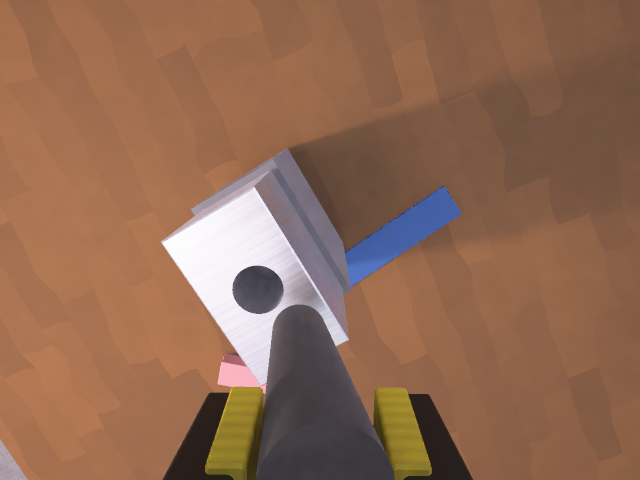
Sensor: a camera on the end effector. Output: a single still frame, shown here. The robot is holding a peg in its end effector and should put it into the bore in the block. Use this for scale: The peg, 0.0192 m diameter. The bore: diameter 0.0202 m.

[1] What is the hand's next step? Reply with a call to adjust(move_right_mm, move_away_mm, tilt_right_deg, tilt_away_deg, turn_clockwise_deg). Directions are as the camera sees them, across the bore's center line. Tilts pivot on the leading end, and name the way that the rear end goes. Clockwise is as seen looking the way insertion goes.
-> adjust(-18.4, -4.9, -1, 14, 0)
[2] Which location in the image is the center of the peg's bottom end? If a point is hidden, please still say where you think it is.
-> [299, 331]
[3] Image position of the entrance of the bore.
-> [258, 290]
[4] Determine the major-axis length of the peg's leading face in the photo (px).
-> 54 px
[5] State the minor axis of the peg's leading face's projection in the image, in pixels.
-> 52 px
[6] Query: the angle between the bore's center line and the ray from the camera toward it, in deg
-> 22°
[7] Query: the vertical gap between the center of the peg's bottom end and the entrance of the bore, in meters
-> 0.017 m
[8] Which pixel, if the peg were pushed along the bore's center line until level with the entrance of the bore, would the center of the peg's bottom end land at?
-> [301, 311]
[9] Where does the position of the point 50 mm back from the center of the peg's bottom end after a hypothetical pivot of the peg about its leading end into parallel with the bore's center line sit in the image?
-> [290, 418]
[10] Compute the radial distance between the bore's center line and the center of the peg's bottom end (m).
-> 0.019 m
